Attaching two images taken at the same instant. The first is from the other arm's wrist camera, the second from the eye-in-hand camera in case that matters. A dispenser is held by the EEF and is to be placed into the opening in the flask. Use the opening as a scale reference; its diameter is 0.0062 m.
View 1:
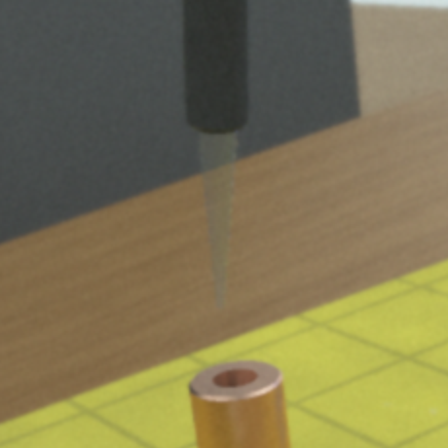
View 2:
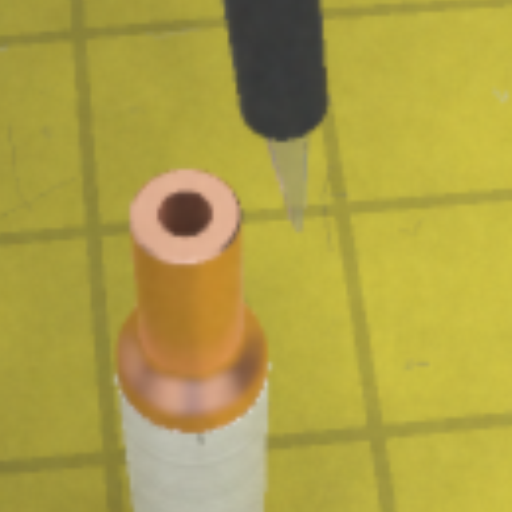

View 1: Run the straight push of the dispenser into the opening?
Not yet. Swing the dispenser's upper end 6.4 degrees left and 2.1 degrees away from the camera, pivoting on its lower end. Shift the dispenser 1 mm right and 13 mm towards the camera. Then guide it straight in.
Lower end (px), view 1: (220, 307)
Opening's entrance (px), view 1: (235, 378)
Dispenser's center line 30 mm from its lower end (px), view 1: (216, 90)
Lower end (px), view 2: (297, 227)
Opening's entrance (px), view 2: (185, 213)
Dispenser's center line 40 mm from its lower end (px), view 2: (274, 22)
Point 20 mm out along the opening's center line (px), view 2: (180, 108)
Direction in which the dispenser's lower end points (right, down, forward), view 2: [0.06, 0.40, 0.91]
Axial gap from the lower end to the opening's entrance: 5 mm
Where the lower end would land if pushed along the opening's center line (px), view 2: (296, 252)
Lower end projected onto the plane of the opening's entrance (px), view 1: (225, 342)
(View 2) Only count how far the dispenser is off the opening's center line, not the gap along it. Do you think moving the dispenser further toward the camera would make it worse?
Yes
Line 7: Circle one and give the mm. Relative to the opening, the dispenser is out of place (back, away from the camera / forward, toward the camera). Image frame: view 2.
Forward, toward the camera, 5 mm
